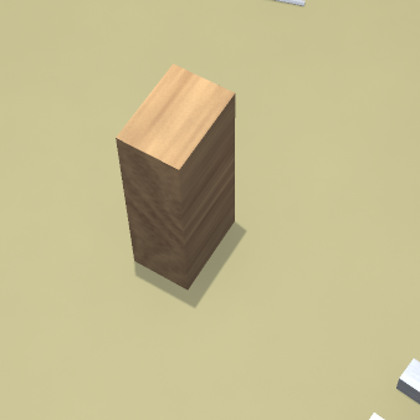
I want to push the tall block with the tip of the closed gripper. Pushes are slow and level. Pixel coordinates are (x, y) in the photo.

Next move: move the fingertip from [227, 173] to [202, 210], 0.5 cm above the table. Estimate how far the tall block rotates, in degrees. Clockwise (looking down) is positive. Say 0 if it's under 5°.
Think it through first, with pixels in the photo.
In the photo, it goes mostly down.
The center of mass is at [180, 183]. Projected to the push's height, it's at [184, 235].
The push's line passes through the center of mass.
Pushing down, through the center of mass, slides it with almost no turn.
Answer: 0
